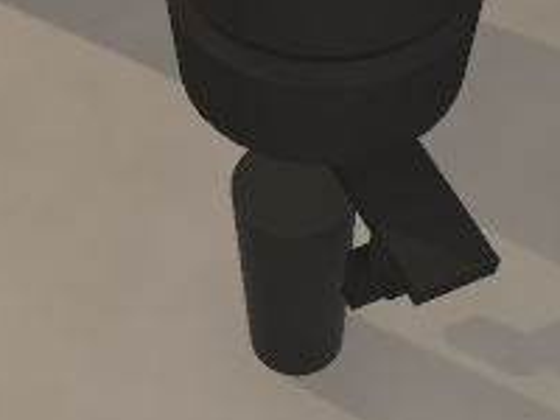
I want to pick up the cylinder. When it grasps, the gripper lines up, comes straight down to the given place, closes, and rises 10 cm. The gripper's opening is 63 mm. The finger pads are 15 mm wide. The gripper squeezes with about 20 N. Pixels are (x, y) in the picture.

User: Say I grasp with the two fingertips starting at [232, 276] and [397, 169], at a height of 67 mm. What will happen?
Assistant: It's held firmly, and lifts cleanly.
